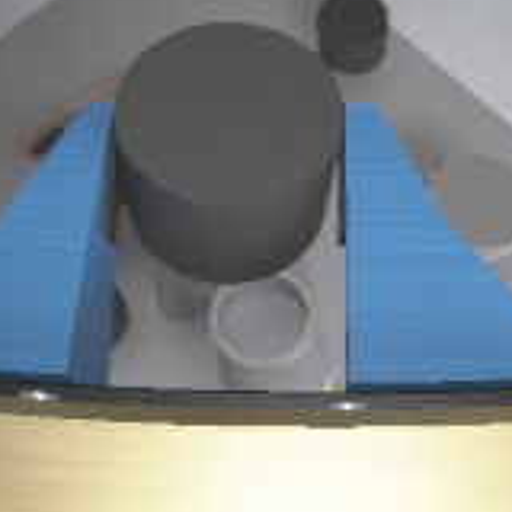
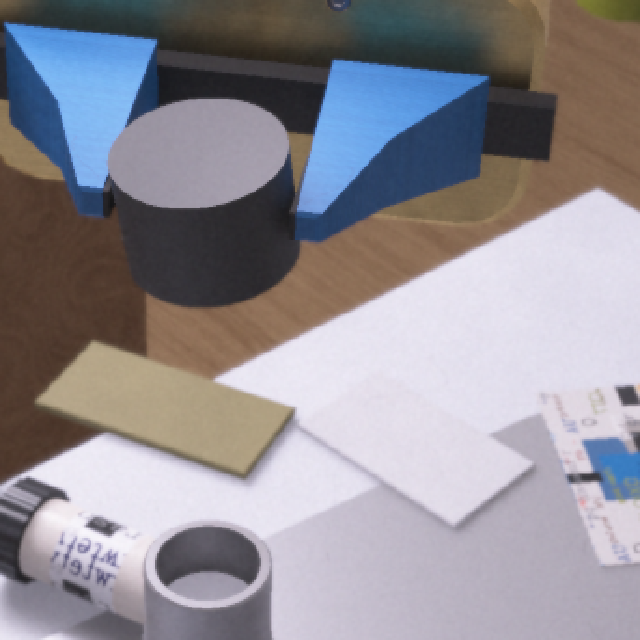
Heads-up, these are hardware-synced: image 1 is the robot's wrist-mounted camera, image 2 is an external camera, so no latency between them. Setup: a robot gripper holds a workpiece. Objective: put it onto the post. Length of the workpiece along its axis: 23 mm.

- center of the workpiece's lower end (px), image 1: (227,194)
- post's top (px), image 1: (262,315)
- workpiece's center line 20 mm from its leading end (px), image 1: (228,120)
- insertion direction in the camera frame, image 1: [0.00, 0.51, 0.86]
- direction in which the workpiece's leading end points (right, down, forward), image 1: [-0.11, 0.60, 0.79]
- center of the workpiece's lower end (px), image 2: (214,251)
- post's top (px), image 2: (208,562)
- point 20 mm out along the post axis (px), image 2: (208,491)
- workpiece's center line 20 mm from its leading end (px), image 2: (200,165)
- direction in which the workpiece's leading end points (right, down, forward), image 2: [0.06, 0.75, 0.66]
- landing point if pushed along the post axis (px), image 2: (213,547)
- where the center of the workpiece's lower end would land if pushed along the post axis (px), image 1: (261,333)
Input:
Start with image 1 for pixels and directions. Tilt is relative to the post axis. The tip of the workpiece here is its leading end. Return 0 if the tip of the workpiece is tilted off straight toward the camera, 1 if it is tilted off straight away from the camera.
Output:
0
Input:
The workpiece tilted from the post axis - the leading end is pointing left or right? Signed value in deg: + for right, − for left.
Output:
-7.5
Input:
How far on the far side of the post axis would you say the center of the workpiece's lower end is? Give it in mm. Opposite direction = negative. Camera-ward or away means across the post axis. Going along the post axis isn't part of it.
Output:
-4
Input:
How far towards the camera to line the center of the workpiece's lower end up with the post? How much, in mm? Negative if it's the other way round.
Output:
-4
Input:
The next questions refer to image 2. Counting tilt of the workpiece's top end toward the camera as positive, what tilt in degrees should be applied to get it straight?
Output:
-5.0°
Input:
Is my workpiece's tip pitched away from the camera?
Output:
Yes.
